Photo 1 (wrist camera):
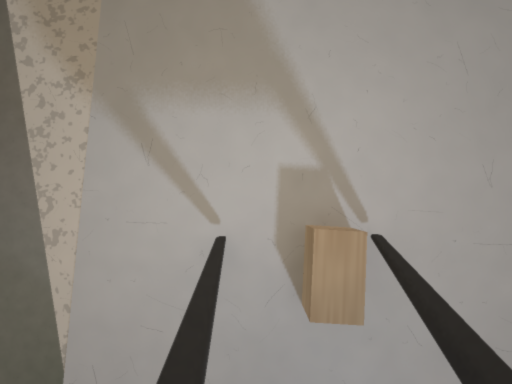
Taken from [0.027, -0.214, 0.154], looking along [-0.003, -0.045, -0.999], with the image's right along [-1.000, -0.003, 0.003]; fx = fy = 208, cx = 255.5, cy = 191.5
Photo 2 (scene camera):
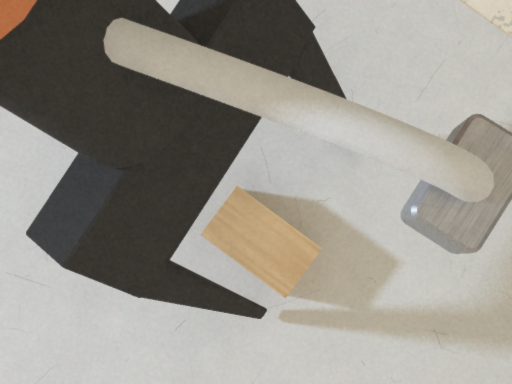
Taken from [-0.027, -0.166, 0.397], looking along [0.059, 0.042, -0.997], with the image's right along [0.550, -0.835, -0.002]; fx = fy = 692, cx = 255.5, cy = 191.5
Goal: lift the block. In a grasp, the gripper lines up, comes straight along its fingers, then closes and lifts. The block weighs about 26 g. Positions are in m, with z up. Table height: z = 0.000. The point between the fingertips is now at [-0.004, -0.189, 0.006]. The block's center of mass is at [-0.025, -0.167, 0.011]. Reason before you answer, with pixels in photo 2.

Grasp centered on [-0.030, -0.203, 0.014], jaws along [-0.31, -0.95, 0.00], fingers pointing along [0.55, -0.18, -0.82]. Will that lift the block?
Open fingertips: [252, 213] and [369, 359]
Their height above the table: 0.014 m
Way in: a finger hits the block at [237, 215].
Answer: No
